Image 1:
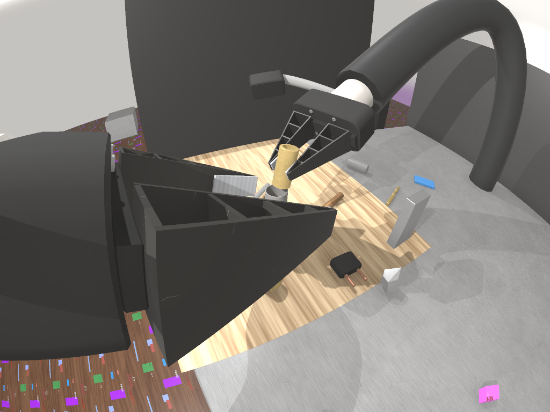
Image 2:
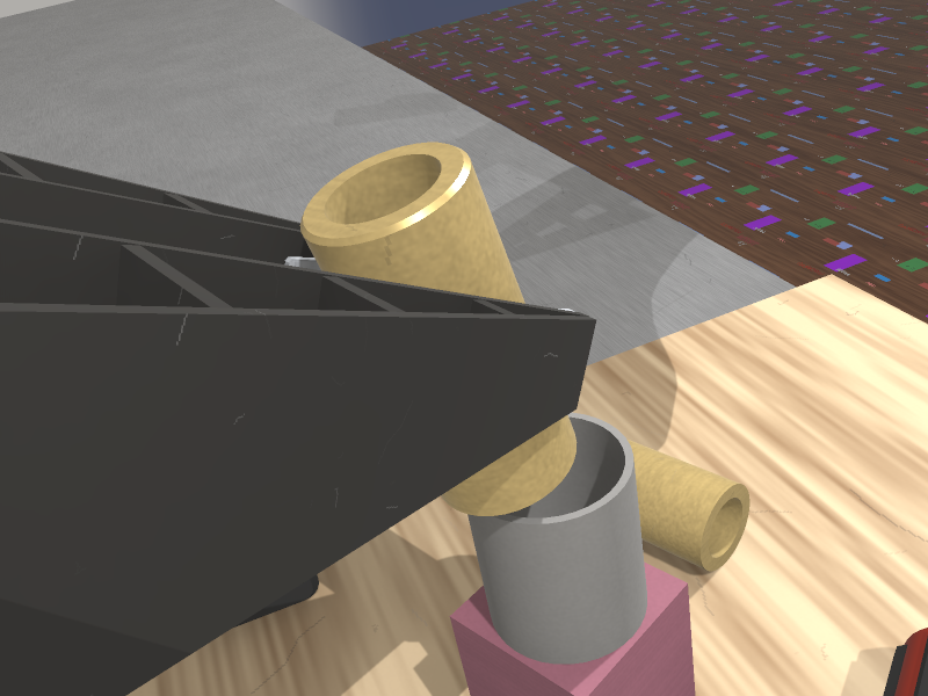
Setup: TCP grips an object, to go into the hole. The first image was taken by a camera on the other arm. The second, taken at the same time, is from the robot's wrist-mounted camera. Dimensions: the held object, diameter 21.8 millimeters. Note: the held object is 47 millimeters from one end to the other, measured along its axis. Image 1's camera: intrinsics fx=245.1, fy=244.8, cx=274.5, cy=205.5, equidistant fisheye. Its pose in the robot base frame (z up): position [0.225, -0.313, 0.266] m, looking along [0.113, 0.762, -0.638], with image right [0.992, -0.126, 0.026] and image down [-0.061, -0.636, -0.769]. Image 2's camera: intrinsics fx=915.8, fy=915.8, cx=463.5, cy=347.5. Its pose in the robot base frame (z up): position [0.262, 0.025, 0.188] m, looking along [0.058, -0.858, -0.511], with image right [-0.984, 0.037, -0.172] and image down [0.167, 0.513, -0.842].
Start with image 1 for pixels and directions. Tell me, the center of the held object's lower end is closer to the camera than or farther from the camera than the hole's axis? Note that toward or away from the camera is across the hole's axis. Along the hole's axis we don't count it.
farther
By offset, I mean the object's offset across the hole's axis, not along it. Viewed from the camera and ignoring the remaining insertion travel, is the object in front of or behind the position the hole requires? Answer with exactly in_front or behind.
behind
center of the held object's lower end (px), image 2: (504, 458)
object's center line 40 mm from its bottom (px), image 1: (288, 152)
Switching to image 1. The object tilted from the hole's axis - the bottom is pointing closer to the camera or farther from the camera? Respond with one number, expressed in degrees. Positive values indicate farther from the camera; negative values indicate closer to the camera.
-7
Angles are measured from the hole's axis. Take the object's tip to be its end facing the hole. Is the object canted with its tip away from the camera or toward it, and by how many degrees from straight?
Tip toward the camera, 7°
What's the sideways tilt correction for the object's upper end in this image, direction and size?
Left, 9°
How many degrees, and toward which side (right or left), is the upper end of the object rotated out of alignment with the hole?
9° to the right
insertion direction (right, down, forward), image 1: [-0.03, 0.77, 0.64]
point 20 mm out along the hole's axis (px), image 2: (527, 354)
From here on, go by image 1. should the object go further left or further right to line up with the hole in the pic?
further left
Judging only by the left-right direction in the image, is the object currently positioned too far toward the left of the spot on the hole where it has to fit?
No
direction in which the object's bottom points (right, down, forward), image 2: [0.34, 0.75, 0.57]
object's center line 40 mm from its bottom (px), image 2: (403, 234)
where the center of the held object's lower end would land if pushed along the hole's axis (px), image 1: (280, 188)
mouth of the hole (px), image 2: (545, 463)
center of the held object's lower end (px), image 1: (281, 184)
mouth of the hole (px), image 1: (276, 190)
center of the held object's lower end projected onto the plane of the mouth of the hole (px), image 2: (510, 486)
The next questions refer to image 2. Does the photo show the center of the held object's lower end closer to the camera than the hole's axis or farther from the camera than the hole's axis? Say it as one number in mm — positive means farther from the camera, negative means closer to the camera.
-3.8
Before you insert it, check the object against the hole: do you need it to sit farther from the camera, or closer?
Farther
